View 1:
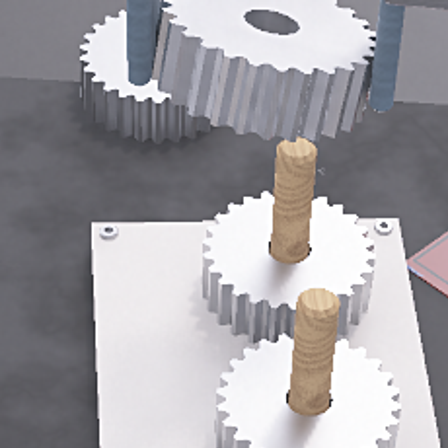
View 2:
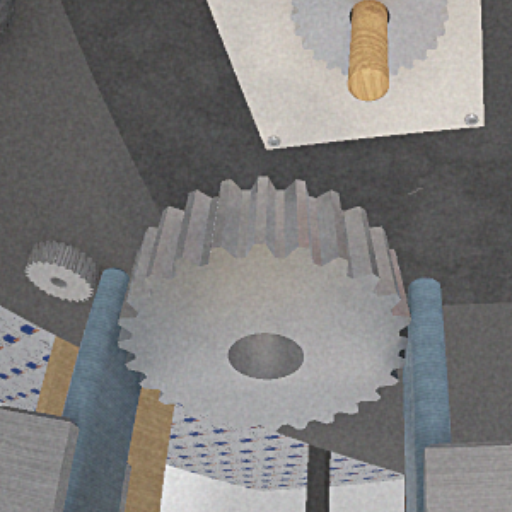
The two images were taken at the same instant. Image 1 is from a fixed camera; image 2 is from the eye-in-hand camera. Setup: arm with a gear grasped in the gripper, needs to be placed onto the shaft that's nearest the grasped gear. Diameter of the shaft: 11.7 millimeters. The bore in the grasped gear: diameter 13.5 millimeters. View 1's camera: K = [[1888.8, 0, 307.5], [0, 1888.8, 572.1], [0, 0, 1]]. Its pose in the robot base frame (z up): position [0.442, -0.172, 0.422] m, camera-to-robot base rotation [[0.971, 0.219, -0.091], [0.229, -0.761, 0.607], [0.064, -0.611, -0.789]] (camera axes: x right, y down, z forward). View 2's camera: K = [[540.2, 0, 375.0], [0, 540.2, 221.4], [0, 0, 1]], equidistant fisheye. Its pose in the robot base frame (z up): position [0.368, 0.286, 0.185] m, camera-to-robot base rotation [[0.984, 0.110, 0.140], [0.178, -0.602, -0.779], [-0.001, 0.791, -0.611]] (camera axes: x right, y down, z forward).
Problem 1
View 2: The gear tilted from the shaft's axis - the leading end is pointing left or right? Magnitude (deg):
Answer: Left, 6°

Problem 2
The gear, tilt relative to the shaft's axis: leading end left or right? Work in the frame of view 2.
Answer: Left

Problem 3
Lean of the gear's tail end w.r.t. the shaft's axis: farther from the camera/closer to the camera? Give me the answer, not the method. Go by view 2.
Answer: Closer

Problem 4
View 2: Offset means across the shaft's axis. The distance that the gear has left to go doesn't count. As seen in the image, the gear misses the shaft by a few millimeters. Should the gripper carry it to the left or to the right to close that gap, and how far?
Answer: To the right, 20 mm

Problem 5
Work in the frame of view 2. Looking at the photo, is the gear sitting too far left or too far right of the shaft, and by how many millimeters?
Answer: Too far left, 20 mm
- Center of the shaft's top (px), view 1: [318, 298]
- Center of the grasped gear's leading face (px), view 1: [257, 88]
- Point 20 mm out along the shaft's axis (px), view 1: [323, 243]
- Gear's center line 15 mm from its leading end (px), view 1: [269, 30]
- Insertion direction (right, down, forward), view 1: [-0.06, 0.61, 0.79]
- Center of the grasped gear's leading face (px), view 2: [266, 288]
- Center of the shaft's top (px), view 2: [368, 88]
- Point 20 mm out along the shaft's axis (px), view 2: [367, 137]
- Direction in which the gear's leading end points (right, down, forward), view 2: [-0.14, -0.62, 0.77]
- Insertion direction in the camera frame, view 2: [0.00, -0.79, 0.61]
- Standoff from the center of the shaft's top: 65 mm
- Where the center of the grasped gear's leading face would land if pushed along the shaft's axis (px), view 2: [297, 82]
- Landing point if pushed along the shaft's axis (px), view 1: [247, 286]
